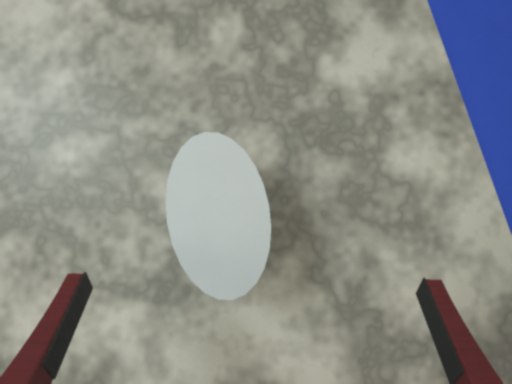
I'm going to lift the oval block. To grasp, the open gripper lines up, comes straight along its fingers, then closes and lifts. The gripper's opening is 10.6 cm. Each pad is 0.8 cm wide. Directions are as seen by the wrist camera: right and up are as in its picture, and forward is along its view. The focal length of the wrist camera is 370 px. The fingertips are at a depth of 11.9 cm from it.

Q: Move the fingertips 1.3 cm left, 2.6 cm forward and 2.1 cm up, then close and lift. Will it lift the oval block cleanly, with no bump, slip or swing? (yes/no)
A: yes

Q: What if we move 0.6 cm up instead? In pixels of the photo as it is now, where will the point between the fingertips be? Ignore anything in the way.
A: (254, 263)
